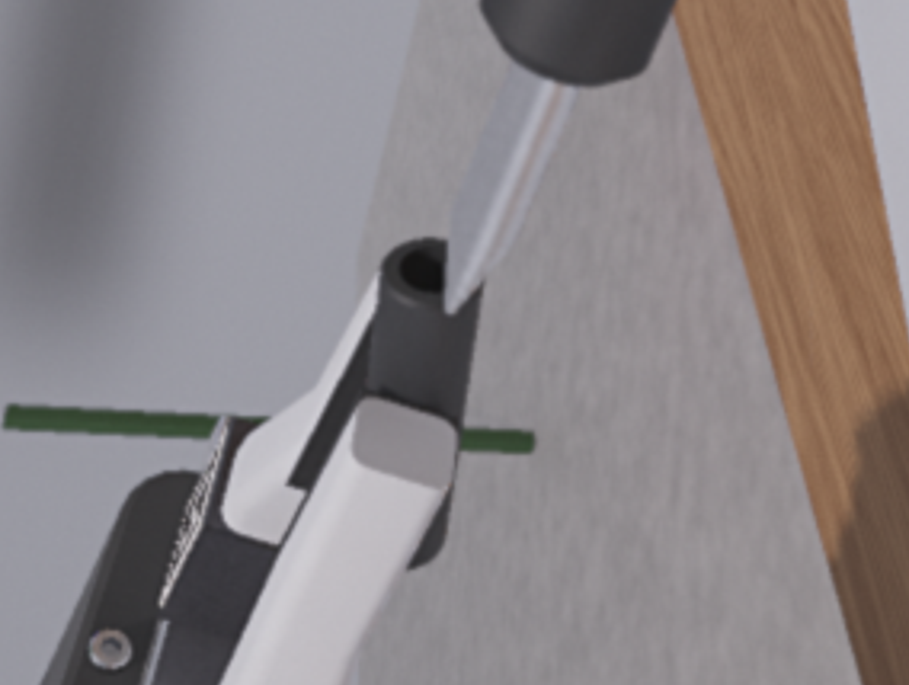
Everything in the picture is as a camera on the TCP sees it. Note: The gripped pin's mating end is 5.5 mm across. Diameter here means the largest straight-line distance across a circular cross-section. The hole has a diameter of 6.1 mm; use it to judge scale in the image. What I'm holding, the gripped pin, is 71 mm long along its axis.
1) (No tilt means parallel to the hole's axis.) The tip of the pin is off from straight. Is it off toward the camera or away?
toward
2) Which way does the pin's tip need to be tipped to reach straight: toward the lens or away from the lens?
Away from the lens, by 6°.
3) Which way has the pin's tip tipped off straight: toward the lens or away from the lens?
Toward the lens, by 6°.
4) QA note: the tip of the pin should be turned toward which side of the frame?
Right
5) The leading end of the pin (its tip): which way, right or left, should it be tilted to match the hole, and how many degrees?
Right, 12°
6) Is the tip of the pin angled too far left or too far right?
Too far left
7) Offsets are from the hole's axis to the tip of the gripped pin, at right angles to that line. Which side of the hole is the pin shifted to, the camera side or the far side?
The camera side, 16.6 mm.
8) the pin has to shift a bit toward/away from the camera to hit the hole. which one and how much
away, 16.6 mm
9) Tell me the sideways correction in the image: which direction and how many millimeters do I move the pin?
Left, 1.8 mm
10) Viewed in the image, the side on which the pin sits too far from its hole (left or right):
Right
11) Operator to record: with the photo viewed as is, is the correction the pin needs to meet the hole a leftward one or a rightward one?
Leftward
